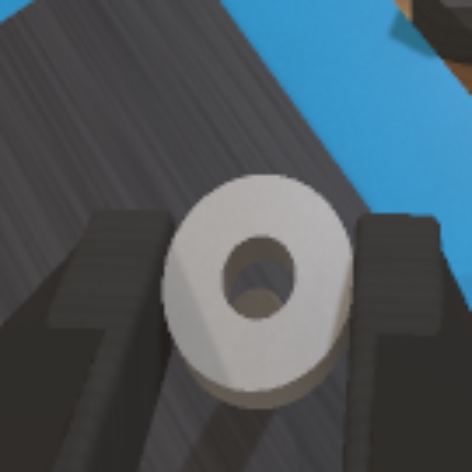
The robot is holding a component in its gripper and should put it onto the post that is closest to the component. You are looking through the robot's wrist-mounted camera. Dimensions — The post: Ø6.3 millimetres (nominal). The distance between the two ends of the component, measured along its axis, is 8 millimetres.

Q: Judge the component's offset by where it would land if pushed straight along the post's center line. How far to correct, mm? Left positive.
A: 1.2 mm

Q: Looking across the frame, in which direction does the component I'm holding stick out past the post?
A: To the right.

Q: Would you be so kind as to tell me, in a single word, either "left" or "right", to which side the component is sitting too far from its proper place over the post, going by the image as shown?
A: right
